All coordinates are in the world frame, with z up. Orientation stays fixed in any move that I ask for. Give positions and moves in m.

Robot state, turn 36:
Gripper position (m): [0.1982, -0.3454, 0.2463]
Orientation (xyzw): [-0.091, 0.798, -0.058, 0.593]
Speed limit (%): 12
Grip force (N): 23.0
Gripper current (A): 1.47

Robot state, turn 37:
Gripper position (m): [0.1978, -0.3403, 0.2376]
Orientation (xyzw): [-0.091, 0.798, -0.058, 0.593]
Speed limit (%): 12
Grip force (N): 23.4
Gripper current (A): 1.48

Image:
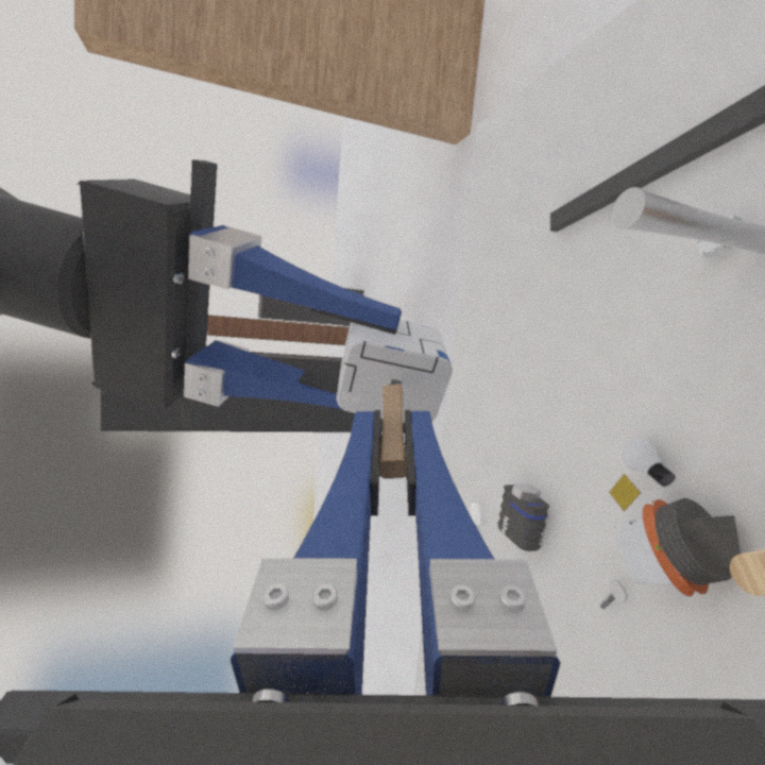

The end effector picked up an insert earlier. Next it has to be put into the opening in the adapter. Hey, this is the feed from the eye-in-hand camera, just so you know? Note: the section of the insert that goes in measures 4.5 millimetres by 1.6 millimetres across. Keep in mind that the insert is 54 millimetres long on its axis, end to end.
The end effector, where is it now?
[0.1978, -0.3403, 0.2376]
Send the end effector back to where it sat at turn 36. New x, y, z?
[0.1982, -0.3454, 0.2463]
